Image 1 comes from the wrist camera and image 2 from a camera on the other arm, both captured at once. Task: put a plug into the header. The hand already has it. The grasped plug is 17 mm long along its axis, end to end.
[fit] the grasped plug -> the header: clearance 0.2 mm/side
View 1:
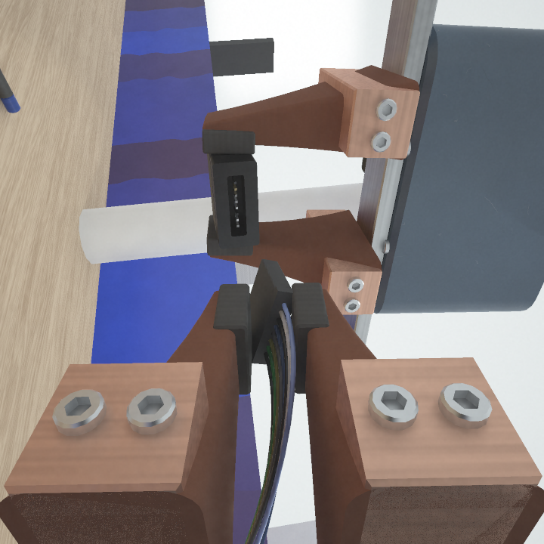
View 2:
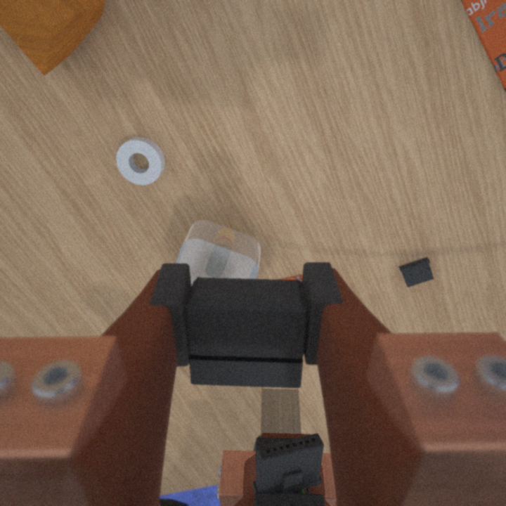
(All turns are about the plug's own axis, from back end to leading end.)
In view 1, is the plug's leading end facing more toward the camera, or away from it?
Away
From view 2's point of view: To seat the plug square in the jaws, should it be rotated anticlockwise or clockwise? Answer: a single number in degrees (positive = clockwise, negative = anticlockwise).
18.5
